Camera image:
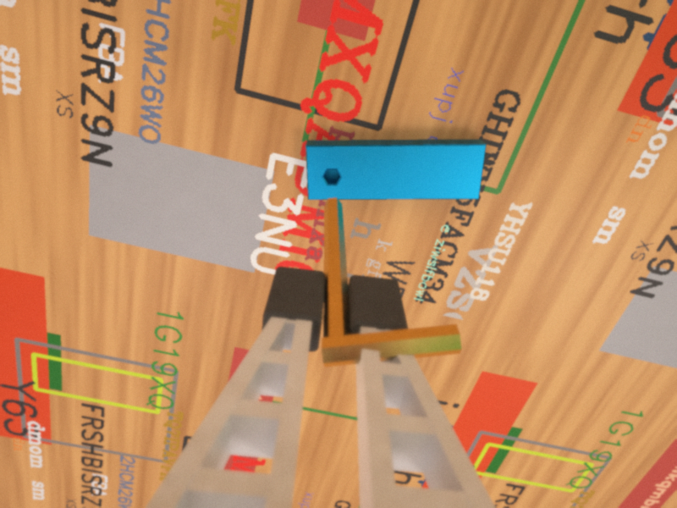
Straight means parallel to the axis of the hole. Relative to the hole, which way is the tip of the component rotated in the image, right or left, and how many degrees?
Left, 2 degrees
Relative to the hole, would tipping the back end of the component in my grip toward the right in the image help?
No
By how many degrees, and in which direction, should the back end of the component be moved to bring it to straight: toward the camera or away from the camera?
5°, toward the camera
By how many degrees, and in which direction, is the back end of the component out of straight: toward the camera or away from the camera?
5°, away from the camera
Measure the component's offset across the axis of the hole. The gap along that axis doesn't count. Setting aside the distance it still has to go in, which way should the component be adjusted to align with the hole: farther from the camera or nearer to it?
Farther
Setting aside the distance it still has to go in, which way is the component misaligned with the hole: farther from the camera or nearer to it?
Nearer
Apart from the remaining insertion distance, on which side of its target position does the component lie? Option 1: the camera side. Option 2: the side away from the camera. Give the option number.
1
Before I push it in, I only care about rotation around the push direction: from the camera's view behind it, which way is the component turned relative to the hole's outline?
Counterclockwise
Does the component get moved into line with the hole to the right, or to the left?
left
